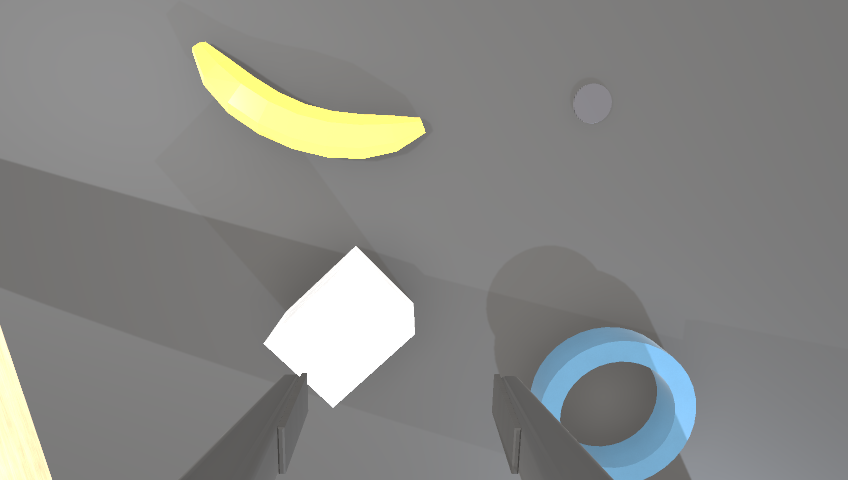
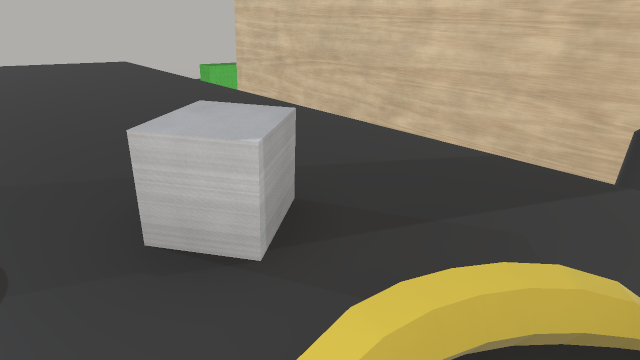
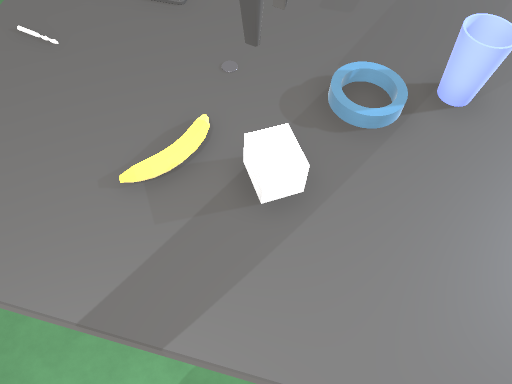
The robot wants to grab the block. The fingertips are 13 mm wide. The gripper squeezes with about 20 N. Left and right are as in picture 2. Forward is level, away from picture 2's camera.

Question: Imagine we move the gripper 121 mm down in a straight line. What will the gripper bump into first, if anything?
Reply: Nothing
